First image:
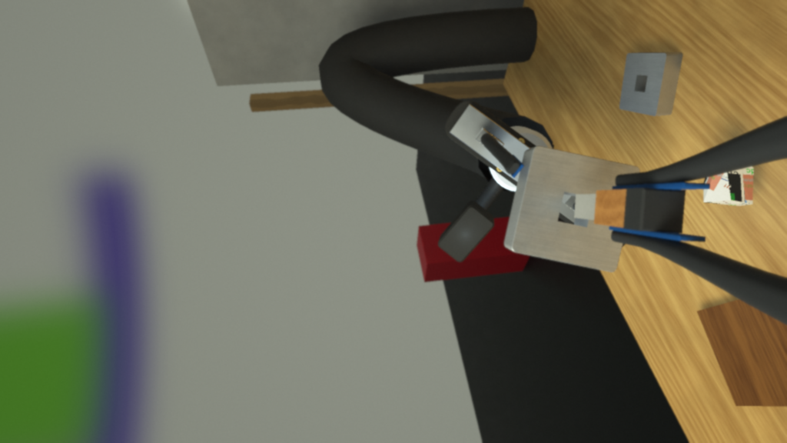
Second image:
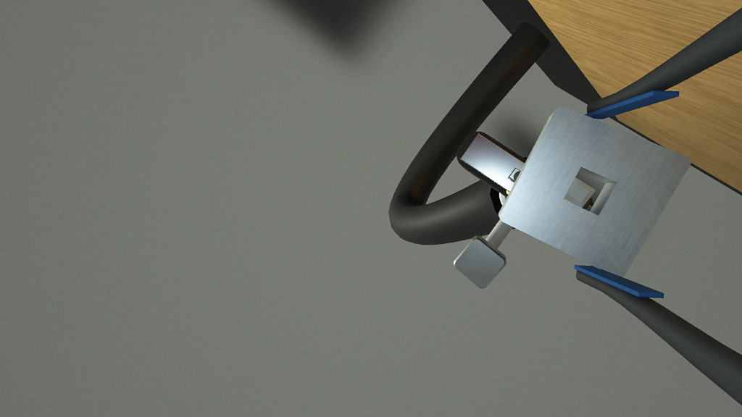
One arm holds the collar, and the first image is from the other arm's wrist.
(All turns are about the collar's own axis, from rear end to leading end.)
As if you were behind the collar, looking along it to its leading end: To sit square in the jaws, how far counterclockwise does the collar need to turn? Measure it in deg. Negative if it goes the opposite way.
24

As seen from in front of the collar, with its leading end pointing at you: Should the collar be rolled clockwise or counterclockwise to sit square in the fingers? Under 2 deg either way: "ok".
clockwise

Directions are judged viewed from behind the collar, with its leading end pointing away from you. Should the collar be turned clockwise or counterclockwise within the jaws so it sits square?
counterclockwise

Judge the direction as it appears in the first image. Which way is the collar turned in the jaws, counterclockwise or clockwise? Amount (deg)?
counterclockwise, 24 deg
